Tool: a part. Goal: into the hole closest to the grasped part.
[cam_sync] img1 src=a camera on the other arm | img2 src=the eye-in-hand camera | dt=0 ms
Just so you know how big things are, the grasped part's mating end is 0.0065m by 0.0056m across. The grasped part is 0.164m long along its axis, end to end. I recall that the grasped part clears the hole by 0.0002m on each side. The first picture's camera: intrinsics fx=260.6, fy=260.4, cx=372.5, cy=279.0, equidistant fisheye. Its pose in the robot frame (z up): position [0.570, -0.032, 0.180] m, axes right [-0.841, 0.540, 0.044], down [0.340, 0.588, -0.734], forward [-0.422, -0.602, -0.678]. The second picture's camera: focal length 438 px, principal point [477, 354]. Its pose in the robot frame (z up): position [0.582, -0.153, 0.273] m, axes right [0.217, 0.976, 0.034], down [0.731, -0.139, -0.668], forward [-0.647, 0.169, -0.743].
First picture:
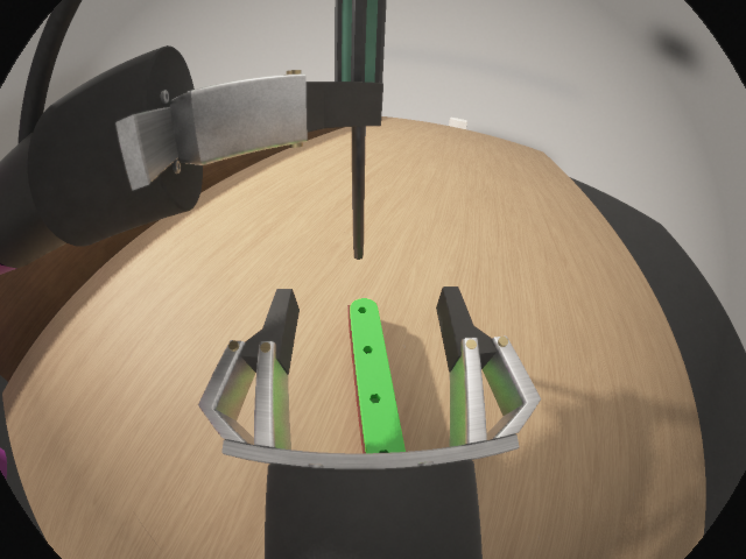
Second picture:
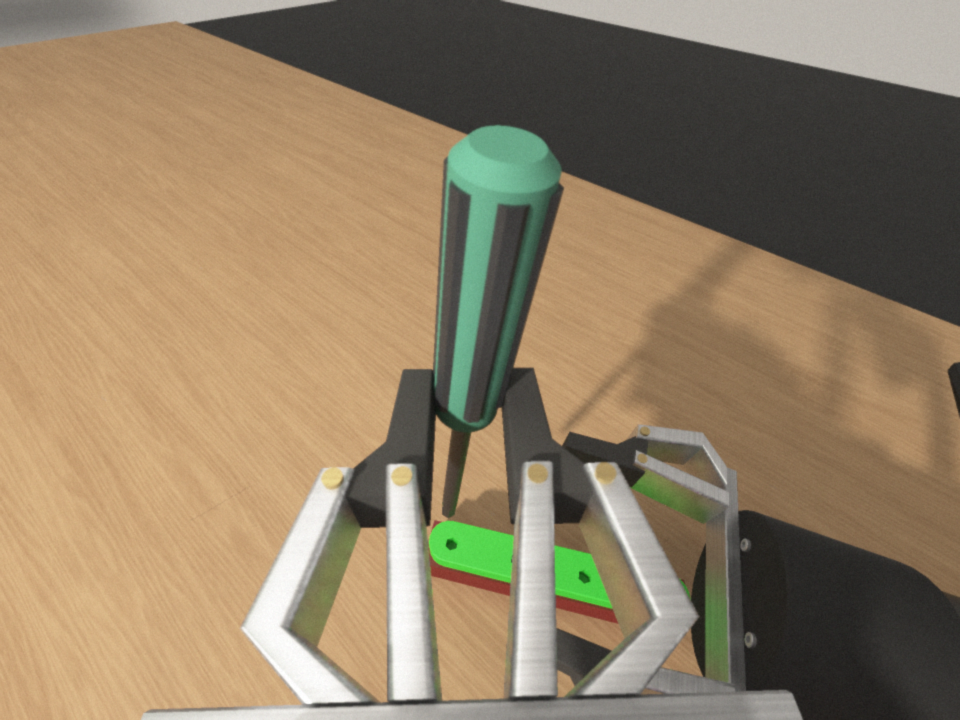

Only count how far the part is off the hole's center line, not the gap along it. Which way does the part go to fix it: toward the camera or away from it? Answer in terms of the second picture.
Away from the camera, 3 mm.

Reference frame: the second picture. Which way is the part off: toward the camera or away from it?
Toward the camera, 3 mm.

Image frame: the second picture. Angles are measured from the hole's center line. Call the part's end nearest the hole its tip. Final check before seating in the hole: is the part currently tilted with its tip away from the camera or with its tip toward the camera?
It is tilted with its tip 3° away from the camera.

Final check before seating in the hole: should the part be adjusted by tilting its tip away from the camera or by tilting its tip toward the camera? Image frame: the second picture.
It should be adjusted by tilting its tip 3° toward the camera.

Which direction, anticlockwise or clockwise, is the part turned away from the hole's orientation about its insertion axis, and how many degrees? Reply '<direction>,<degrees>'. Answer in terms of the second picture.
anticlockwise,14

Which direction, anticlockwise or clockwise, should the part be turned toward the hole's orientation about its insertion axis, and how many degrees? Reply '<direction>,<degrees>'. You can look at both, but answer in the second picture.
clockwise,14

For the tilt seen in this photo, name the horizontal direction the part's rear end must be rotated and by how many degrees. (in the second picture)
Left, 4°

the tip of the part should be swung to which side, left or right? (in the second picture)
right
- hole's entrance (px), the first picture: [362, 310]
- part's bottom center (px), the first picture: [358, 256]
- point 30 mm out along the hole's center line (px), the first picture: [363, 281]
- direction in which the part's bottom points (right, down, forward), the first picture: [-0.03, 0.67, 0.74]
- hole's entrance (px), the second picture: [451, 543]
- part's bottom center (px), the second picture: [448, 511]
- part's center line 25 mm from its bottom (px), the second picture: [451, 489]
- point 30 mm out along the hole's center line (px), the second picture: [451, 522]
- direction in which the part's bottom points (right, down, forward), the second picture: [-0.11, 0.63, 0.77]
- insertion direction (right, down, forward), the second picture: [-0.03, 0.67, 0.74]
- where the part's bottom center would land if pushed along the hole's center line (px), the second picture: [449, 549]
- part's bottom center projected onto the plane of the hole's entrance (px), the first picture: [358, 310]

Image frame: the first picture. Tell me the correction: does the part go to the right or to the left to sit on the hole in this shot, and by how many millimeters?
To the right, 3 millimeters

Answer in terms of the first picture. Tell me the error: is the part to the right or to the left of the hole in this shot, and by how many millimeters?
To the left, 3 millimeters
